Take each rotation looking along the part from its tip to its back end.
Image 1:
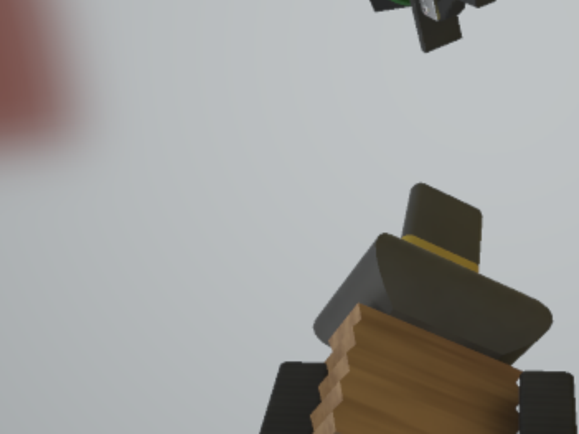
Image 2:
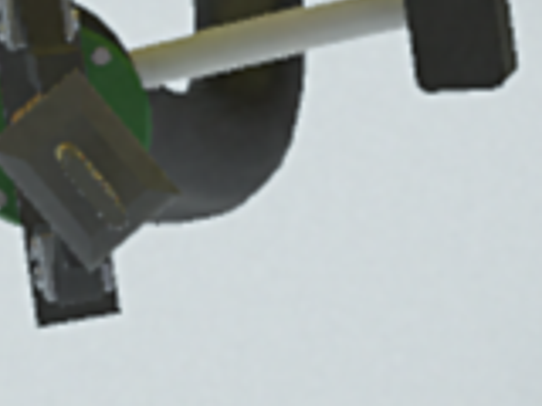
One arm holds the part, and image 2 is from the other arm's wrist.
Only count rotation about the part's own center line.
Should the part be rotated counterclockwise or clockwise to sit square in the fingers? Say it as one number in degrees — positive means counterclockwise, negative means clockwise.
-31
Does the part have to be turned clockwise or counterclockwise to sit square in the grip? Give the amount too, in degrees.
Clockwise, 31°
